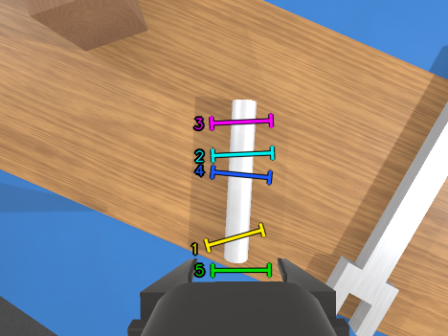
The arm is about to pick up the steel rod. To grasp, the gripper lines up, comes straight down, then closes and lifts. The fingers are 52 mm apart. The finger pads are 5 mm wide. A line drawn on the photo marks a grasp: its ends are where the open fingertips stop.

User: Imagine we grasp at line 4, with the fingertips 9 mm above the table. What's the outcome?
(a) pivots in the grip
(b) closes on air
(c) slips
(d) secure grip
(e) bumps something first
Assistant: d
